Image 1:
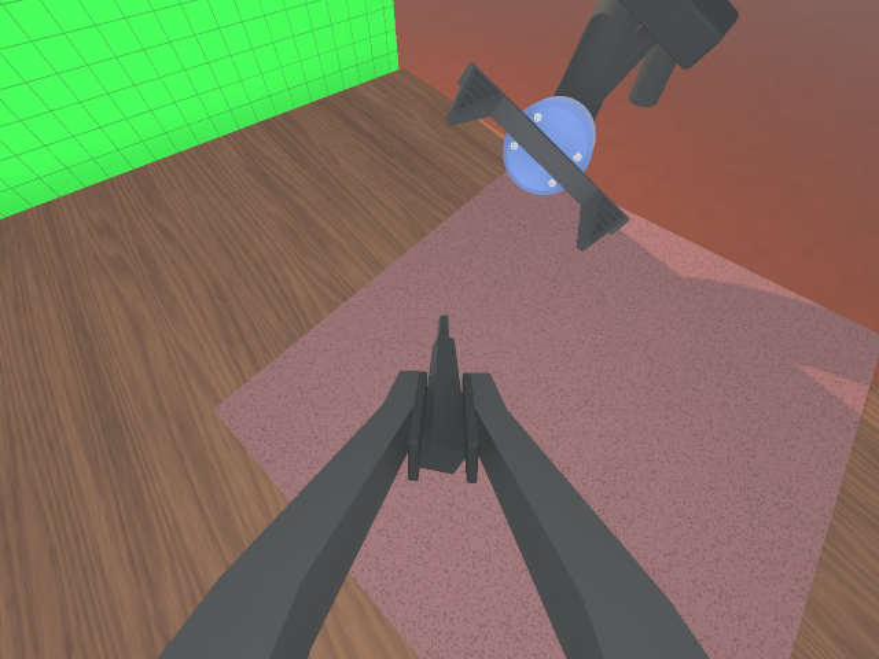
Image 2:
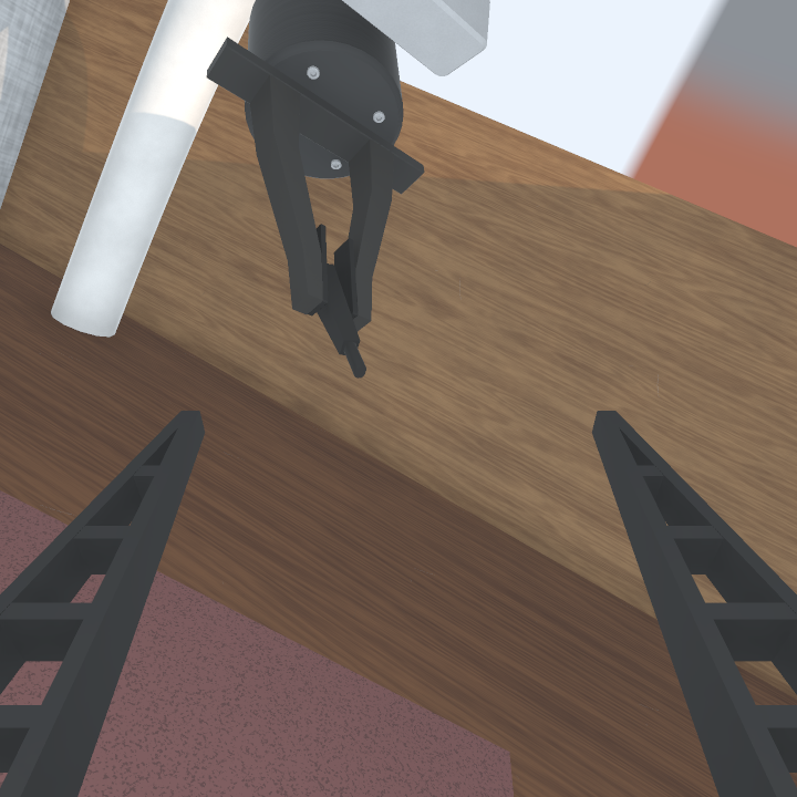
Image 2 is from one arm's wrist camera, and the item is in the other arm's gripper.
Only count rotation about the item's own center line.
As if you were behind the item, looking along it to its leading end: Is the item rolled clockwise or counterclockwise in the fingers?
Clockwise

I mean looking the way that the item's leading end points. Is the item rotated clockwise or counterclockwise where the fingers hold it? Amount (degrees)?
Clockwise, 19°

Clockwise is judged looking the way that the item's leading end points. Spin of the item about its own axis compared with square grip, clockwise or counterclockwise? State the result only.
Clockwise

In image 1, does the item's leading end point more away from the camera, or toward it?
Away
